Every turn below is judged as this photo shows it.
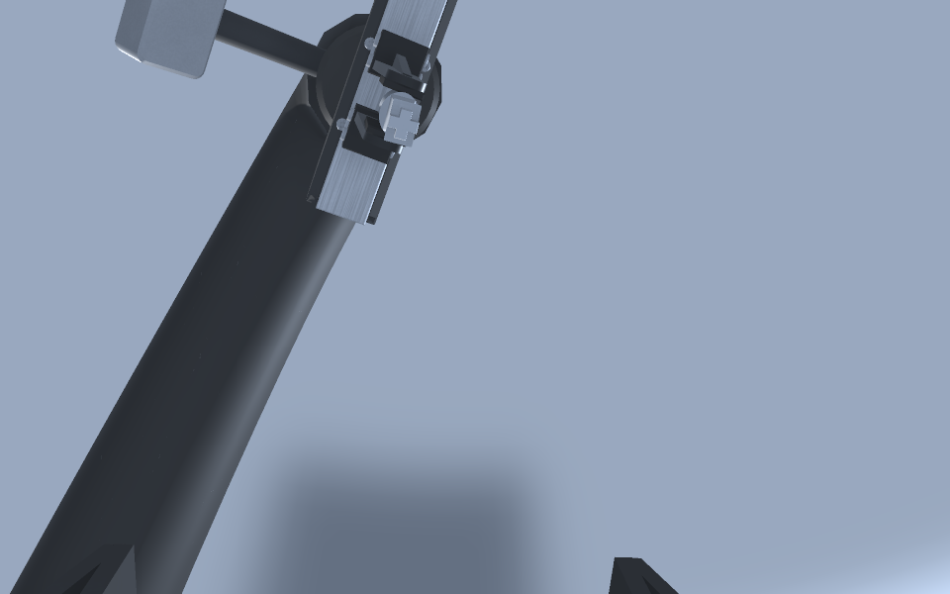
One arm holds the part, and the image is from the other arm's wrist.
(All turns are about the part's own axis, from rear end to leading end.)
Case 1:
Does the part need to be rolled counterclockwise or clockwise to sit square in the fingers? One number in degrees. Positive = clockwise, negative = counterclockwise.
6.3
